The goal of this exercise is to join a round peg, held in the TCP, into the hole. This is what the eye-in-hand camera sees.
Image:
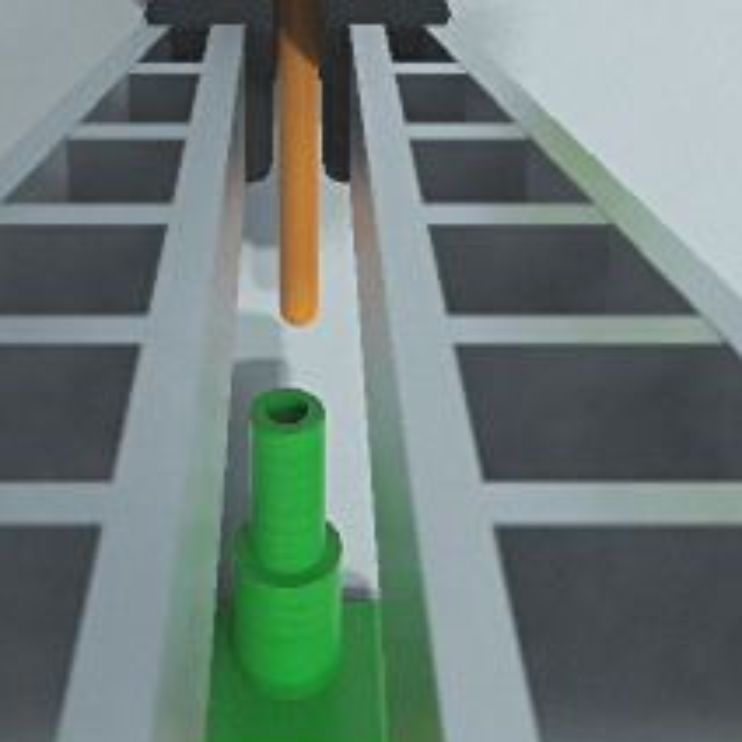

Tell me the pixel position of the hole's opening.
[287, 410]
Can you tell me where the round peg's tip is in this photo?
[298, 322]
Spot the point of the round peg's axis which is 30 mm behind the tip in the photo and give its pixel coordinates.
[297, 74]
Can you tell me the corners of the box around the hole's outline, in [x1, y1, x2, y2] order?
[265, 396, 308, 424]
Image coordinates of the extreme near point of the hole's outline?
[286, 424]
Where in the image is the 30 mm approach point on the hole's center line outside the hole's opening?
[286, 171]
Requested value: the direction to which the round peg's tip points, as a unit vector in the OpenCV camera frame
[0.00, 0.90, 0.44]
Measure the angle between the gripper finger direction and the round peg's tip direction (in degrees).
79 deg
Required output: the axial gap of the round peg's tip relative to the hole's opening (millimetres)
10 mm
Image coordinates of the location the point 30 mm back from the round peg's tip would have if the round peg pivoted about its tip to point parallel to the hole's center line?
[298, 73]
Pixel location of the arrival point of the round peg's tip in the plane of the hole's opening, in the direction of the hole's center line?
[298, 395]
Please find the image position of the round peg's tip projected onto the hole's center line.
[286, 336]
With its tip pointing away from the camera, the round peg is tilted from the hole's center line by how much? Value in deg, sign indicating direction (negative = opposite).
0
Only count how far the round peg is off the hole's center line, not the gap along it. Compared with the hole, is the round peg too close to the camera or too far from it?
Too far
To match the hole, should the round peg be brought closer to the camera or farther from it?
Closer
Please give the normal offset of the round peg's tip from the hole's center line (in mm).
3 mm
